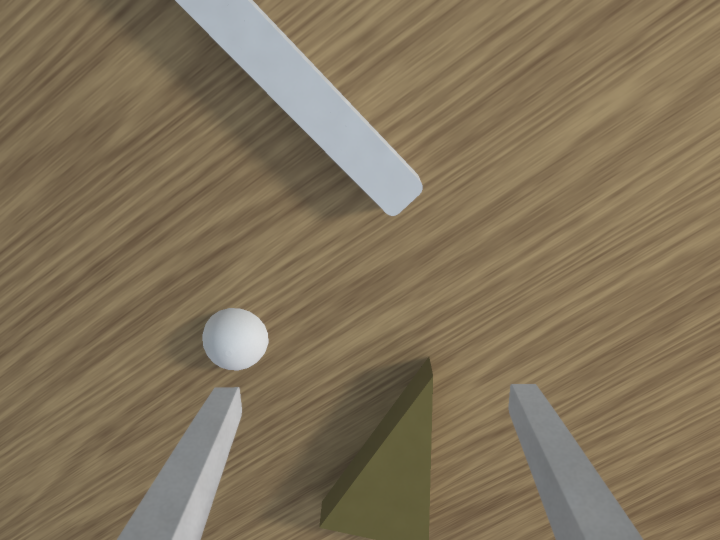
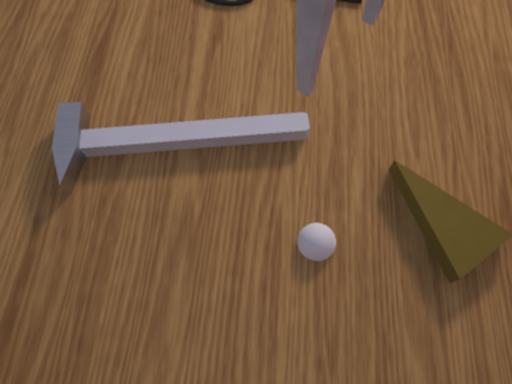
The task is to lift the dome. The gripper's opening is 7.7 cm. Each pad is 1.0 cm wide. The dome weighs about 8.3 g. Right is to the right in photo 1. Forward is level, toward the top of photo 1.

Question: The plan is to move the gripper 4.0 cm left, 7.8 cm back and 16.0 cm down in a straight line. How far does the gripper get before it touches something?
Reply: About 15.1 cm
